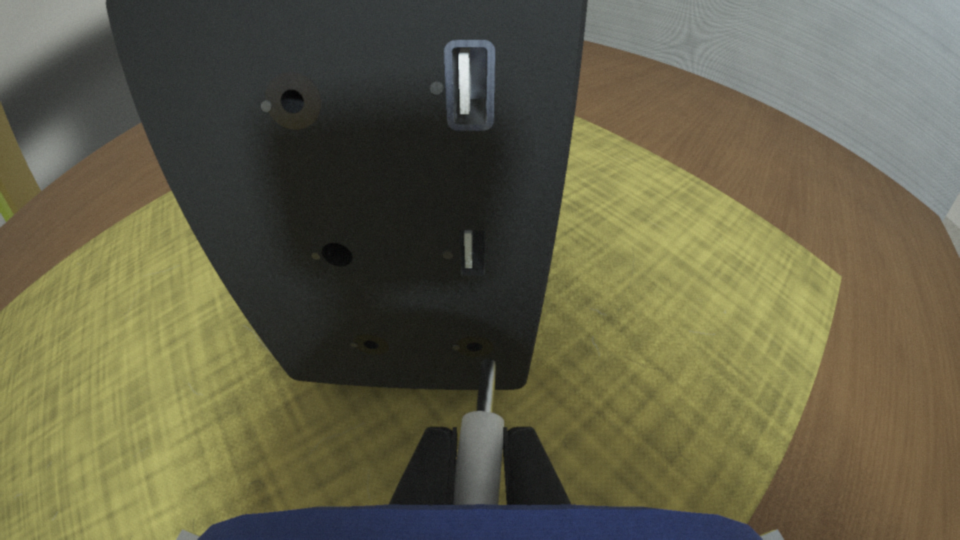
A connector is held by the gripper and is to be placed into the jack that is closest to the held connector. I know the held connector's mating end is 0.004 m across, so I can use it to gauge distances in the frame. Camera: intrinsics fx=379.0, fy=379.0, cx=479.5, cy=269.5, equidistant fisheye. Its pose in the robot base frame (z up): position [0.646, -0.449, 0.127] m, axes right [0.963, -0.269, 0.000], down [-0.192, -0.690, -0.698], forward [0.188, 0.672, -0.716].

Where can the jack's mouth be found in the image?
(474, 346)

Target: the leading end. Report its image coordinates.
(488, 362)

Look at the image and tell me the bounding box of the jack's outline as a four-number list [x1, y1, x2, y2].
[466, 342, 482, 351]

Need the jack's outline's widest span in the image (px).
16

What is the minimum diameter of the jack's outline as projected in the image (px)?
9

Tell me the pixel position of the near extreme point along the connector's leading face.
(489, 358)

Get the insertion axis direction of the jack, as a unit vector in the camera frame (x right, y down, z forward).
[0.00, -0.72, 0.70]

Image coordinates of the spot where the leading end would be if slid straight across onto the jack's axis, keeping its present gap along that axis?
(474, 360)

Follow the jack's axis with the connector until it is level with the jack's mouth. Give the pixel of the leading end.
(488, 348)

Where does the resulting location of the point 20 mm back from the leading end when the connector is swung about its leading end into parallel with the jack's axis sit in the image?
(489, 432)

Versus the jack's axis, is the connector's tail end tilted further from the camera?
No

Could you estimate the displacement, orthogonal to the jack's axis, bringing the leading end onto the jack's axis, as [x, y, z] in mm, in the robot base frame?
[-3.7, 1.0, 0.8]

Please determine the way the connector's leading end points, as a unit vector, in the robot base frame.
[0.35, 0.93, -0.12]

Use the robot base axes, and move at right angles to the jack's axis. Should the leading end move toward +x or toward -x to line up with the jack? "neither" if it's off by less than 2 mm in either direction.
-x

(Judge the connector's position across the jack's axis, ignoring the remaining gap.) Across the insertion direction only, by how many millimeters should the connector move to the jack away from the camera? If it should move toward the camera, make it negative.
-0.8 mm

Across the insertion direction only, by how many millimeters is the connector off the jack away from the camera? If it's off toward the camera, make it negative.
+0.8 mm

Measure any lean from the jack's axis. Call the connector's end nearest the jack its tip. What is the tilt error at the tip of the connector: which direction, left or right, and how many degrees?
Right, 5°

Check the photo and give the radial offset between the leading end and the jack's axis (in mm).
3.9
